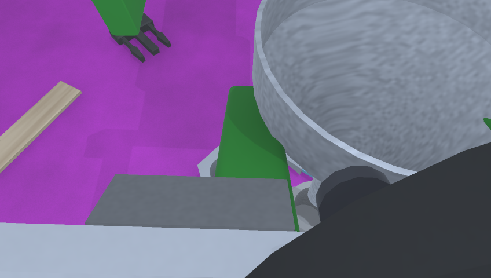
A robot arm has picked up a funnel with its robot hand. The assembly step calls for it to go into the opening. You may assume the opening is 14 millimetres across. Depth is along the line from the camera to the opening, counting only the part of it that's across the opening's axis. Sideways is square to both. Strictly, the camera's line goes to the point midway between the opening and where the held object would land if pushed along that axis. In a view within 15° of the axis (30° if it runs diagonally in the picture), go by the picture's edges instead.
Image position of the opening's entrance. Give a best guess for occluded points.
(314, 206)

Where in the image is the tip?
(320, 195)

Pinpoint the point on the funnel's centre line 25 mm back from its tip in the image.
(342, 159)

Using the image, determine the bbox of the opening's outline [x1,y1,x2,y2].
[294, 187, 335, 226]

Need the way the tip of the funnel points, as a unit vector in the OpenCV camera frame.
[-0.01, 0.51, 0.86]

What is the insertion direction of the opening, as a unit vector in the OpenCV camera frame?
[-0.01, 0.51, 0.86]

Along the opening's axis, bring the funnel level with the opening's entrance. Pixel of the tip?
(314, 206)

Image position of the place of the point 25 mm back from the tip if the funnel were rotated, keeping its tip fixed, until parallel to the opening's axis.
(342, 159)
